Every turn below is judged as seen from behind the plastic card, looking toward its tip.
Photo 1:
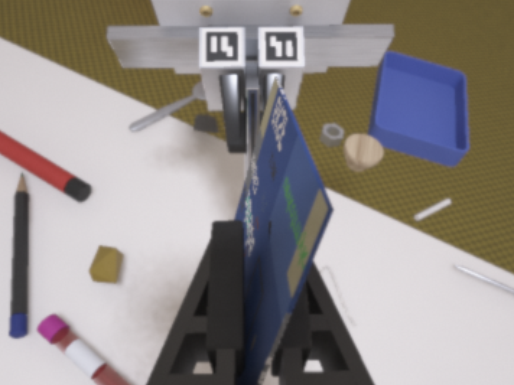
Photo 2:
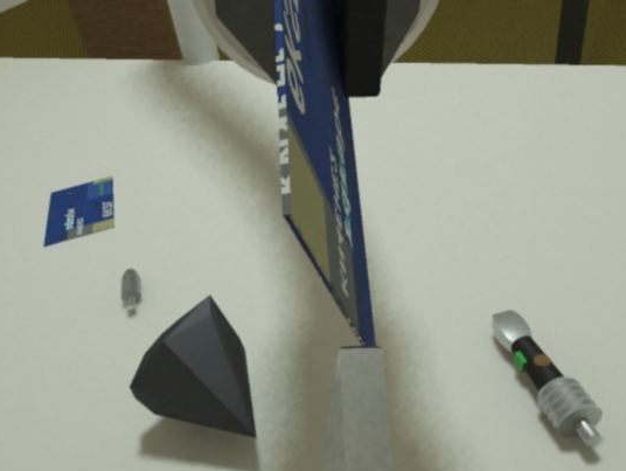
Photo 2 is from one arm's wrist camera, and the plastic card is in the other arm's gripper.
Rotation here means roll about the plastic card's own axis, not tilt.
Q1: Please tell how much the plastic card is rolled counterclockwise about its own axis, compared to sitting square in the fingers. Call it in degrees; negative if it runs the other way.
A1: -15.6

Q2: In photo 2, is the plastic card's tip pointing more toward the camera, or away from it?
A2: Toward

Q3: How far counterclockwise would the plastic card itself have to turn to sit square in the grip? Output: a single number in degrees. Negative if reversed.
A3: 15.6
